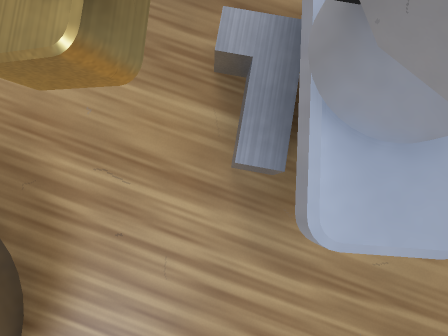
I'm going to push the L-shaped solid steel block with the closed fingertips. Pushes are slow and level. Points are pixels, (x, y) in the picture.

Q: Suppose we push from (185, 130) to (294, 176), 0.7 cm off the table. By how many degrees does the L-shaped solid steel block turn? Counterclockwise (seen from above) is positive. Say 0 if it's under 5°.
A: 48
